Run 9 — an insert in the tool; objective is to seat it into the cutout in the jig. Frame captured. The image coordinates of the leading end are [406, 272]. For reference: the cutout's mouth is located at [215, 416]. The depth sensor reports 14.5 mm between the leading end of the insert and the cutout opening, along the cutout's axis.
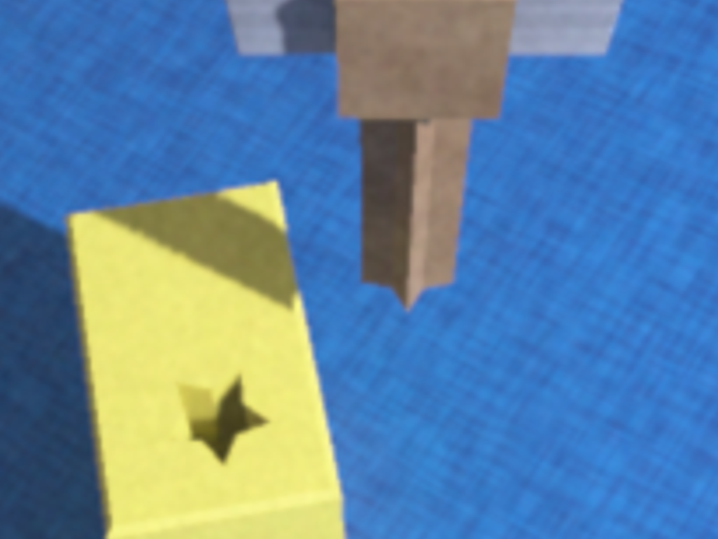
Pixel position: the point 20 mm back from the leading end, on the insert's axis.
[411, 178]
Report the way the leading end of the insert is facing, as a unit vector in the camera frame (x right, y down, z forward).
[-0.01, 0.32, 0.95]
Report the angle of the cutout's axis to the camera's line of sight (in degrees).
30.2
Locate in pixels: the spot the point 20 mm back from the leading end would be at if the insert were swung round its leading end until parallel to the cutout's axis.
[410, 172]
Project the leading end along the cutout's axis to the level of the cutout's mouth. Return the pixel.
[404, 332]
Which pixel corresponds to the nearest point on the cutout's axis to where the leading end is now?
[202, 361]
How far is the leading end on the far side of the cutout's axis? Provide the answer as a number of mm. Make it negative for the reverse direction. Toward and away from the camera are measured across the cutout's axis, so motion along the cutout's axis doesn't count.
11.2
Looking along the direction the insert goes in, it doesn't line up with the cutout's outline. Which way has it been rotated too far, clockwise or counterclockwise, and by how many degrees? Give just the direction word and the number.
clockwise 11.1
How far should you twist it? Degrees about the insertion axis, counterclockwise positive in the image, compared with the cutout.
+11.1
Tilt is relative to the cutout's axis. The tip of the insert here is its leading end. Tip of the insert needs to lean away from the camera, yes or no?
No
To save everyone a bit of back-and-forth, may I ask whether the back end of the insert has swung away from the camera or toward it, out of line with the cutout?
Toward
